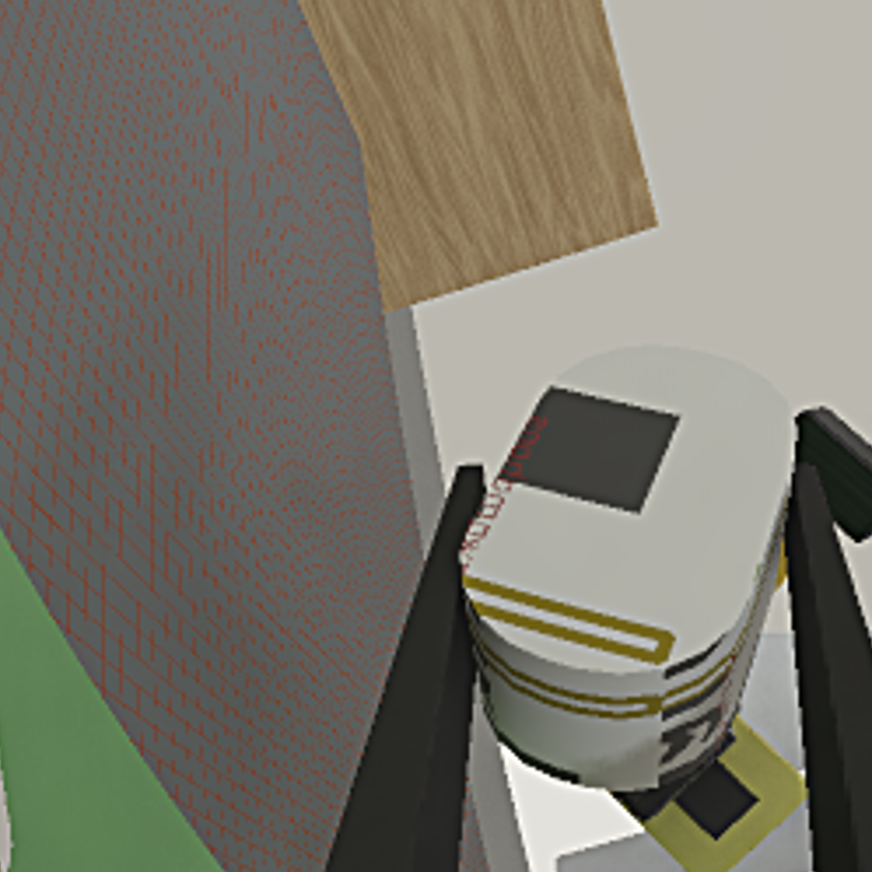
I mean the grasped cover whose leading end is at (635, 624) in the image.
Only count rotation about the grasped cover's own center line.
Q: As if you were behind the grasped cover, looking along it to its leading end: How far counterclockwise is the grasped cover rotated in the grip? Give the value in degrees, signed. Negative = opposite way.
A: -17.6
